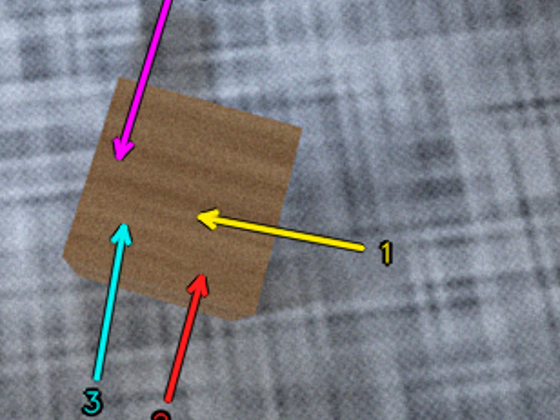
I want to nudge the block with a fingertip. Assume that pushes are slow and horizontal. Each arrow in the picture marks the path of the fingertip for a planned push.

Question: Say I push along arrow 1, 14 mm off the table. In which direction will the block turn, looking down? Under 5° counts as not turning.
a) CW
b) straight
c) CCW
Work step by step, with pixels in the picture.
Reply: The push goes from [361, 248] to [200, 216].
In the picture, it goes mostly left.
The center of mass is at [179, 208]. Projected to the push's height, it's at [178, 212].
The push's line passes through the center of mass.
Pushing left, through the center of mass, slides it with almost no turn.
Answer: b
